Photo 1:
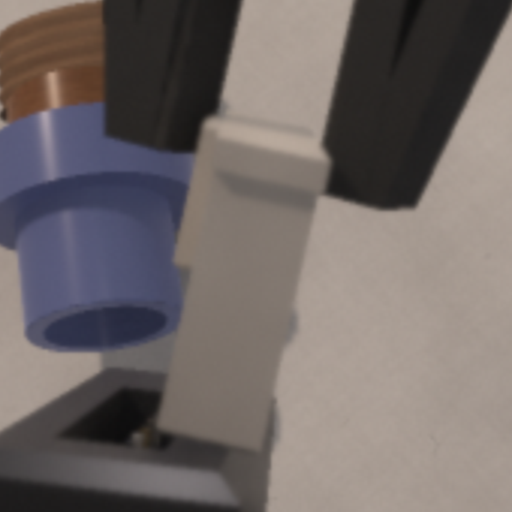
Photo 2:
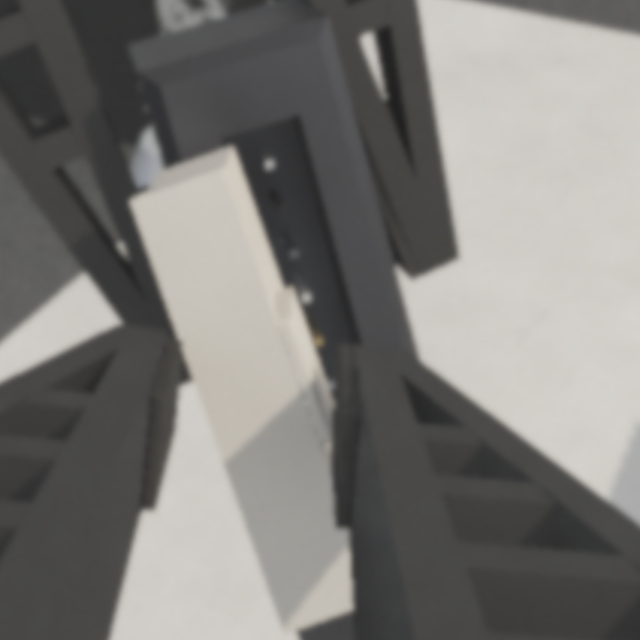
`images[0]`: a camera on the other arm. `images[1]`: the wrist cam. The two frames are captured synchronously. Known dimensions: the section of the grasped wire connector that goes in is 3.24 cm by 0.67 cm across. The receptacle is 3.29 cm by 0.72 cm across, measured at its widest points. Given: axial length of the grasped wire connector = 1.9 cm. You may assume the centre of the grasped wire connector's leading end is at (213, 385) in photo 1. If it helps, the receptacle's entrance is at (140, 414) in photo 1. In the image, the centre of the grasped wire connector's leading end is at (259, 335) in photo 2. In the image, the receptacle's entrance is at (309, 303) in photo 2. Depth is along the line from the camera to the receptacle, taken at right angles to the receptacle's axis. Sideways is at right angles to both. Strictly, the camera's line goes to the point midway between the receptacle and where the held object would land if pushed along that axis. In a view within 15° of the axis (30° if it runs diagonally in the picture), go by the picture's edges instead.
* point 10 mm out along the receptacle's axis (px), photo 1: (154, 277)
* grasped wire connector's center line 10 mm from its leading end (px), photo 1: (243, 253)
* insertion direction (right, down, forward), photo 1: [-0.10, 0.99, -0.08]
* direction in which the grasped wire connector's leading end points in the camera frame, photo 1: [-0.21, 0.98, 0.05]
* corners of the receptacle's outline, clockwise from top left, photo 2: (221, 138), (299, 114), (394, 462), (318, 488)
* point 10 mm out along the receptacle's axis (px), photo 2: (329, 340)
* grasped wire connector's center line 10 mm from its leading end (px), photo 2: (256, 367)
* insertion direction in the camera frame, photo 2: [-0.17, -0.07, 0.98]
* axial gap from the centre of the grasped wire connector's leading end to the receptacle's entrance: 2.6 mm
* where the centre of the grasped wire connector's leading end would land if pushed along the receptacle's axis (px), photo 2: (255, 326)
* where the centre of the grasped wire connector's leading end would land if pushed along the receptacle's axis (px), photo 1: (210, 421)

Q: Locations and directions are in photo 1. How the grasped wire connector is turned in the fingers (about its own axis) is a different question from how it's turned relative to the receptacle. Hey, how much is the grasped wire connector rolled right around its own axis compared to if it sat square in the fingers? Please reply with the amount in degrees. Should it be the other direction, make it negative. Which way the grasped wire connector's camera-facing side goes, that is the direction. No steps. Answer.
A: 25

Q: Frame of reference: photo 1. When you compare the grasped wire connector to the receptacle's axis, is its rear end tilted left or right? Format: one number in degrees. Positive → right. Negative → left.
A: 7

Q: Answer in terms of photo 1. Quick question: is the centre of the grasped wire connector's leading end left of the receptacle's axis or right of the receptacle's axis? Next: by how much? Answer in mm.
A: 5.1 mm right

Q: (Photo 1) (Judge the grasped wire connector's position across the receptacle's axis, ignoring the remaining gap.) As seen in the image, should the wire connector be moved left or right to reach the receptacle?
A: Left

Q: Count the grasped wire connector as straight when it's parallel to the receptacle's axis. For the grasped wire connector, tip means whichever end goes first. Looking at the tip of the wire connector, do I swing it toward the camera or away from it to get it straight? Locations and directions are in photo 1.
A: Toward

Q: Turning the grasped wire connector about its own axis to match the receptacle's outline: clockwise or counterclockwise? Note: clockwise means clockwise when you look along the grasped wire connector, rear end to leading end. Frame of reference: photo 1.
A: clockwise

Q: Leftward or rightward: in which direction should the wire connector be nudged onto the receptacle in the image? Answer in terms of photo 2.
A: Rightward
